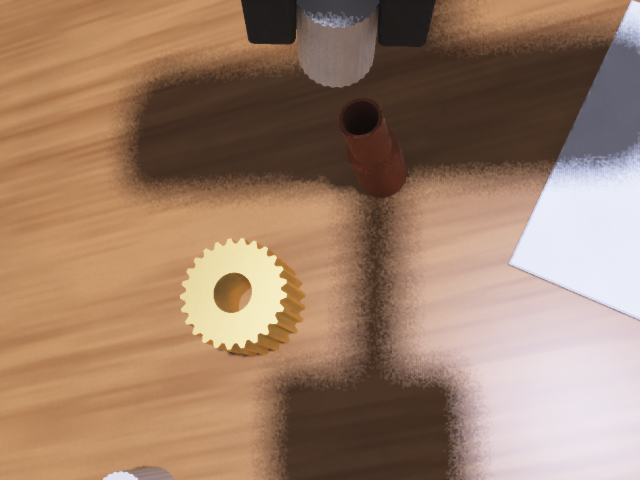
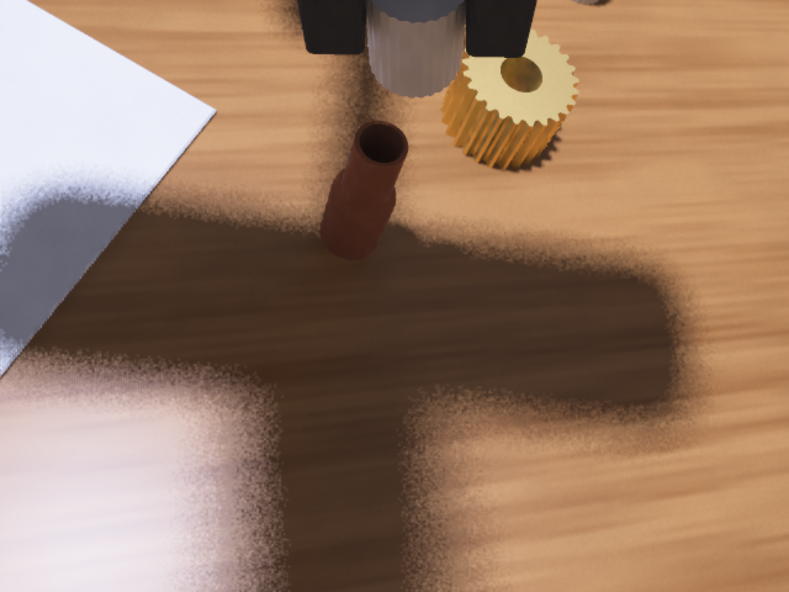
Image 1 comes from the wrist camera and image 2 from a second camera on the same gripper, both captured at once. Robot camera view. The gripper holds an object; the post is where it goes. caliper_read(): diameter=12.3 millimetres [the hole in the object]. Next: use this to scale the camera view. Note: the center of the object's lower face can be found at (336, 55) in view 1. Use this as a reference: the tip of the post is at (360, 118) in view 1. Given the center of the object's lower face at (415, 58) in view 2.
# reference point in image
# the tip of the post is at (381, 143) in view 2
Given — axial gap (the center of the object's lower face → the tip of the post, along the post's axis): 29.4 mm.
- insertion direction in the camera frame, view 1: [0.23, 0.26, 0.94]
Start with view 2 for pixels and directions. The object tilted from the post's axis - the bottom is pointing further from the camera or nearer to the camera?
further
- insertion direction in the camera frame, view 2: [-0.21, 0.38, 0.90]
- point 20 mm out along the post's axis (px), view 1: (345, 80)
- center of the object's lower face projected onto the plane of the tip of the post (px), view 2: (383, 148)
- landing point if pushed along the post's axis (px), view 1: (359, 114)
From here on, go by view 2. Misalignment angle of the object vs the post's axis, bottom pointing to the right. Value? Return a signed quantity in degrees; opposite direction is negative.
11.0
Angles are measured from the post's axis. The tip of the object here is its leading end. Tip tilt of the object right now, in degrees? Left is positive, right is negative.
-11.0°
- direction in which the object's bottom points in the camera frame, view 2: [0.01, 0.33, 0.94]
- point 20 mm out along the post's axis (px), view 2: (402, 85)
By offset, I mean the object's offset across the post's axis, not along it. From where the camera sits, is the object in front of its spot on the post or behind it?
in front
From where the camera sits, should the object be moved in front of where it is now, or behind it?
behind
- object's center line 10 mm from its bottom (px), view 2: (416, 22)
